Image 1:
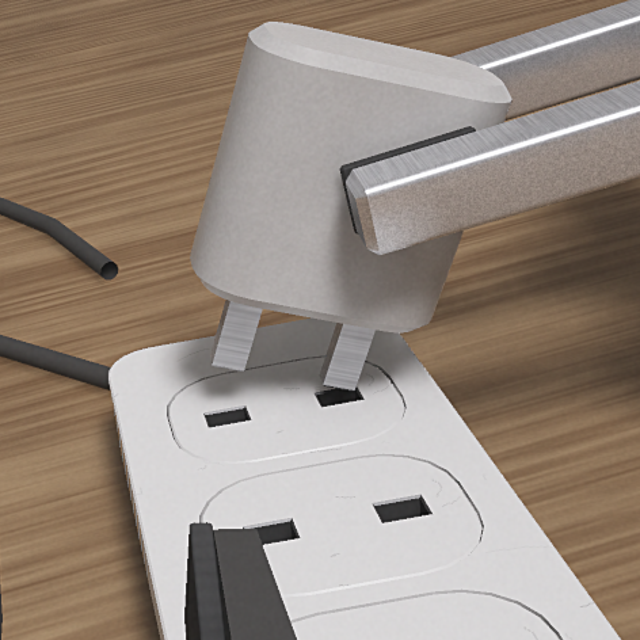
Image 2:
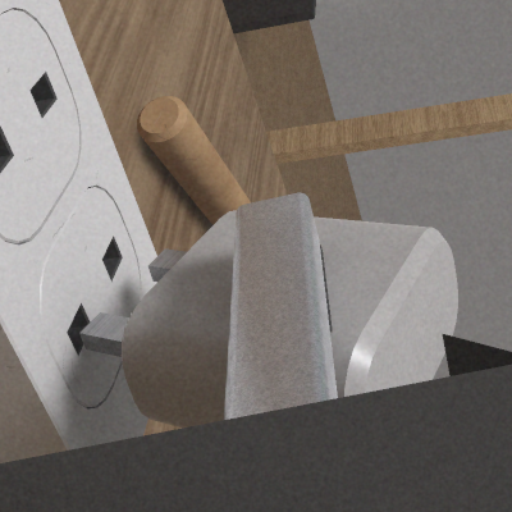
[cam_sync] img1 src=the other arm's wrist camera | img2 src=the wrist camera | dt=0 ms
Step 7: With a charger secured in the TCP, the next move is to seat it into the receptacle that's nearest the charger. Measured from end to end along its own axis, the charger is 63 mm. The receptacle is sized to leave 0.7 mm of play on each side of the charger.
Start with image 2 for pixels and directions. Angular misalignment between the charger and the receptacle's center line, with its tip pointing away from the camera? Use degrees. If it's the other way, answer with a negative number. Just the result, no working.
17

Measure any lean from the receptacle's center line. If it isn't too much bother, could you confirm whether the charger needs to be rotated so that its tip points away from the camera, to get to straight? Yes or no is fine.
No

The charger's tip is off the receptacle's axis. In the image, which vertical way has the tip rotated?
Up

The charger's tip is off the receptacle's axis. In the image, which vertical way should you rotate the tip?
Down

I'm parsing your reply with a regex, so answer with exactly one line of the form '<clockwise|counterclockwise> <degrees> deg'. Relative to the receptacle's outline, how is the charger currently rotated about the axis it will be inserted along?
clockwise 4 deg

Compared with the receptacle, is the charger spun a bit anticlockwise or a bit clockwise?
clockwise

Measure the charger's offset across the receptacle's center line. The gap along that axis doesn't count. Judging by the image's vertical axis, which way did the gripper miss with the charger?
Down

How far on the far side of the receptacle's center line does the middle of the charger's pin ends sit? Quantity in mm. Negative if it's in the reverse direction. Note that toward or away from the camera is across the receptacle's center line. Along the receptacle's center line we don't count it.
0.4

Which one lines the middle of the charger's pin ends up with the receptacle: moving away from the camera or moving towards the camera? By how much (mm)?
Towards, 0.4 mm
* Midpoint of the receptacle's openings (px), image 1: (282, 406)
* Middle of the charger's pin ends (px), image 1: (281, 375)
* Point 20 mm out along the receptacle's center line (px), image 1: (273, 313)
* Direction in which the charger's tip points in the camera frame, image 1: [-0.20, 0.87, 0.45]
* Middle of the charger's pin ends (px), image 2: (125, 295)
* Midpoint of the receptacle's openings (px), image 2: (97, 291)
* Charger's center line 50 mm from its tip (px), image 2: (347, 333)
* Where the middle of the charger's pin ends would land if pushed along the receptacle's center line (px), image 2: (98, 298)
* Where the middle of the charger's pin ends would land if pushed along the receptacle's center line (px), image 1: (284, 402)
